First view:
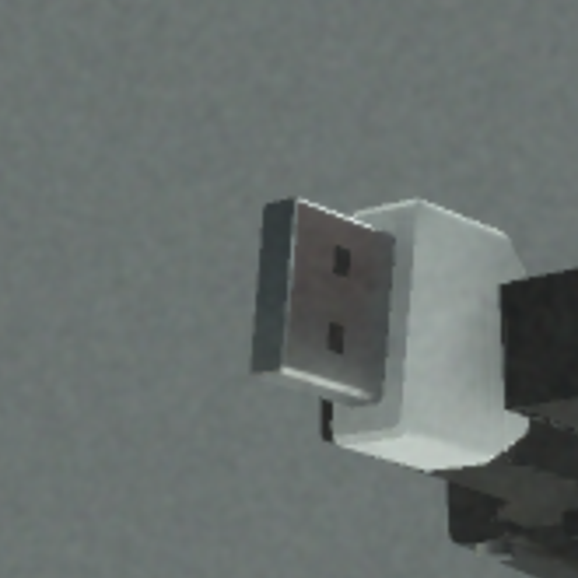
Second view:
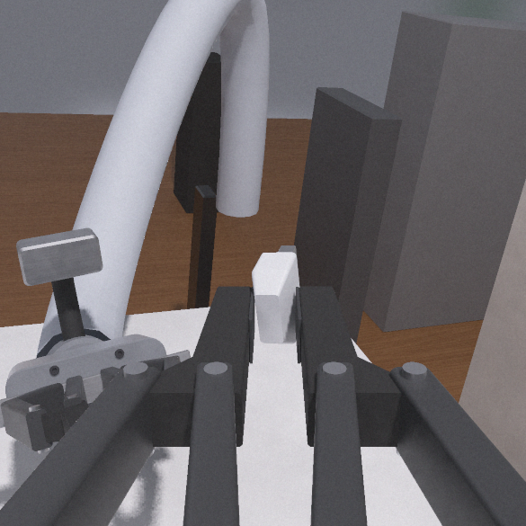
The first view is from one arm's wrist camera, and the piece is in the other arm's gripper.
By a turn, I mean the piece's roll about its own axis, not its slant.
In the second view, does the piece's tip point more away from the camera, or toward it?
away
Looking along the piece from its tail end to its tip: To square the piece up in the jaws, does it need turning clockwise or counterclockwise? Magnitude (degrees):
clockwise, 6°
